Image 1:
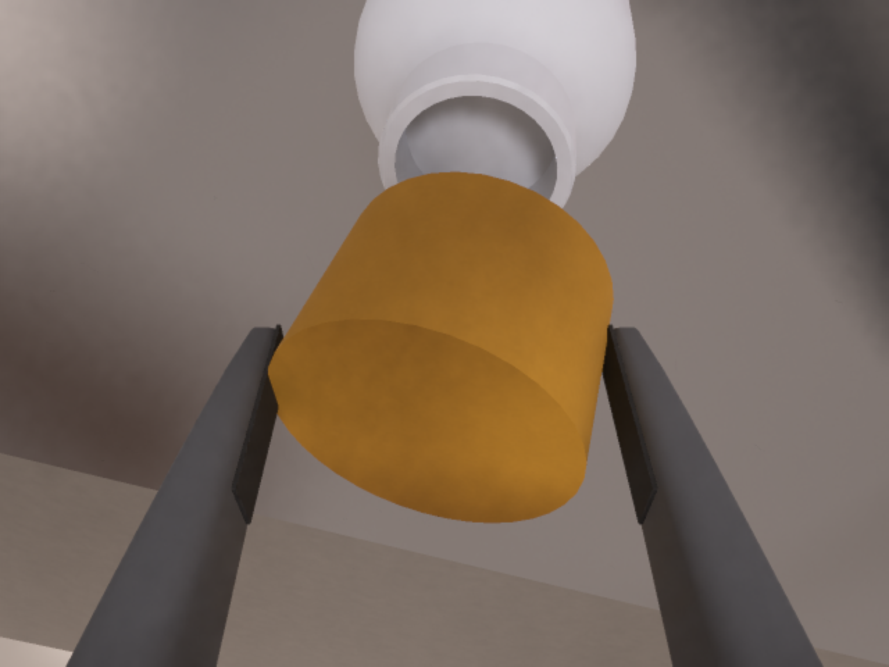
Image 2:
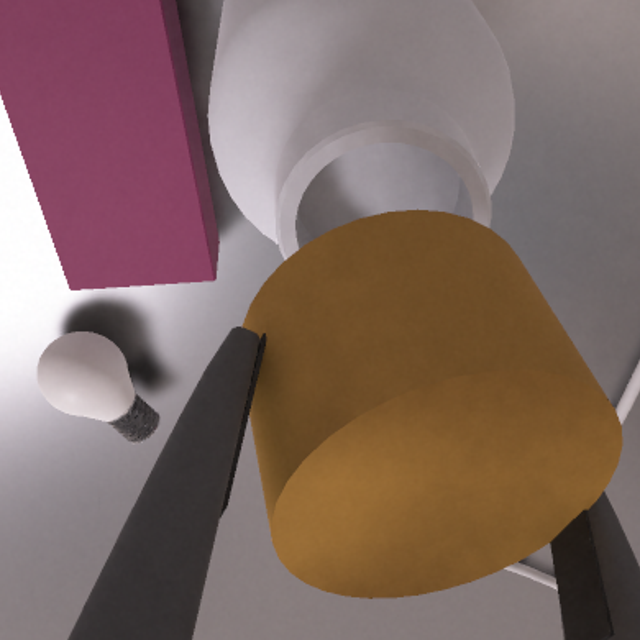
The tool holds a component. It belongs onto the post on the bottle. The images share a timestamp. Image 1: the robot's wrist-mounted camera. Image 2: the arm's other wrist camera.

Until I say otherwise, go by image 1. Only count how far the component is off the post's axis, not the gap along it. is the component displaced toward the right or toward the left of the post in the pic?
toward the right
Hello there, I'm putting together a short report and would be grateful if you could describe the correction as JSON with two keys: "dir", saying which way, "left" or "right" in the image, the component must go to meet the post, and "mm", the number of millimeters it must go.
{"dir": "left", "mm": 4}
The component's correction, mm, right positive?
-4 mm
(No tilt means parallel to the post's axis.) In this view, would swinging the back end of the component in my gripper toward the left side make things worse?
Yes
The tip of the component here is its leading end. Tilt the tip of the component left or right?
Left
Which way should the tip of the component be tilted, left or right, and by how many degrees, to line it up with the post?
Left, 8.8 degrees
